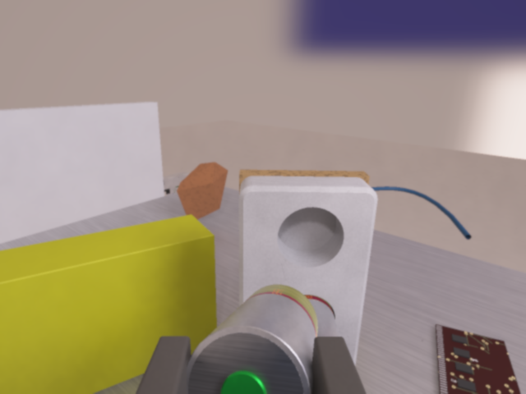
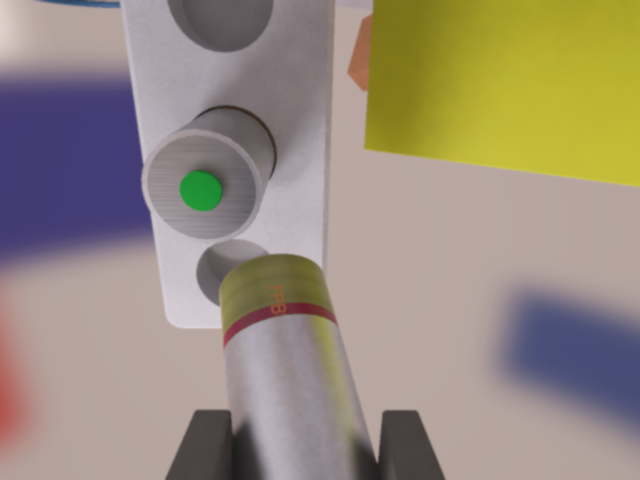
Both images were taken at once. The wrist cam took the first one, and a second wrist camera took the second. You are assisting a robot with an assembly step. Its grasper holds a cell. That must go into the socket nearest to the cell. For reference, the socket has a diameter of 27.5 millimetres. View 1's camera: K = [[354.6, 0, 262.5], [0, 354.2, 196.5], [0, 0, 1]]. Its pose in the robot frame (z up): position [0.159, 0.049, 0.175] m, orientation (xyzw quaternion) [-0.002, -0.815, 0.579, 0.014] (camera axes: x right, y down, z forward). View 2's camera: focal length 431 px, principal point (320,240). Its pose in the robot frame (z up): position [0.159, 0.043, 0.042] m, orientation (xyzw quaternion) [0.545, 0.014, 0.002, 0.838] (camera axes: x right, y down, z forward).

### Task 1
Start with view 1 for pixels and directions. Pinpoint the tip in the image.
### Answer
(278,323)
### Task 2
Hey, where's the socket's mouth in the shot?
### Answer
(310,238)
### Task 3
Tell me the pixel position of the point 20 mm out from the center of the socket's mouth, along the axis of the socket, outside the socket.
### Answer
(318,262)
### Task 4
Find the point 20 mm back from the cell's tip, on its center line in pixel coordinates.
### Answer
(269,343)
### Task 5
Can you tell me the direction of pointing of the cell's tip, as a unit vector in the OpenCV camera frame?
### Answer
[0.18, 0.07, 0.98]
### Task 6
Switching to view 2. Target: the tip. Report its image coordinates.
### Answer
(273,287)
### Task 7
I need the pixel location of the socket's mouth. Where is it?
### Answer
(237,276)
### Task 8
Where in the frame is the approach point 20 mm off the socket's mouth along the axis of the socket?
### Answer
(227,310)
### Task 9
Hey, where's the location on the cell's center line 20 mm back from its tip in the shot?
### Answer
(286,361)
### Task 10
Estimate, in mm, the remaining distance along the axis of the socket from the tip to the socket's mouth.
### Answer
33.4 mm
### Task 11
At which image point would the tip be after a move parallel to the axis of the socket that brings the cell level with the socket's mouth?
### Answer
(281,234)
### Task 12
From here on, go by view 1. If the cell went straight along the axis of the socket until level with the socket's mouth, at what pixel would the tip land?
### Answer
(273,270)
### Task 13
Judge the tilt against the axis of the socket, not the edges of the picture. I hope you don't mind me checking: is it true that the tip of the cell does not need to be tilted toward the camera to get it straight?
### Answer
No
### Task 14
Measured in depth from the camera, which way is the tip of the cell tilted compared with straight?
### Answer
Away from the camera
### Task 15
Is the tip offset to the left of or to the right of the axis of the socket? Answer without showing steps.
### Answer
left
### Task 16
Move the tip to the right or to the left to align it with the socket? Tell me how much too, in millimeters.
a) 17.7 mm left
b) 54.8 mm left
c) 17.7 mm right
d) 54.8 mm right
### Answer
c
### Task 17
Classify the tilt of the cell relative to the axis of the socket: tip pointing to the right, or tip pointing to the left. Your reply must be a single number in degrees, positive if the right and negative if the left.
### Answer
6
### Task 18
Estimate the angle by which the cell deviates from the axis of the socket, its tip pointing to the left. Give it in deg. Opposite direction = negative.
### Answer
-6
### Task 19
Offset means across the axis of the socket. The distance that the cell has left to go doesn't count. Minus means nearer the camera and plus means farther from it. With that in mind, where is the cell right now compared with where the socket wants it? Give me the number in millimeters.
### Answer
+11.9 mm
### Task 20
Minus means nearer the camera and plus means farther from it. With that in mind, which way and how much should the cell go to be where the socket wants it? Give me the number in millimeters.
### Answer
-11.9 mm
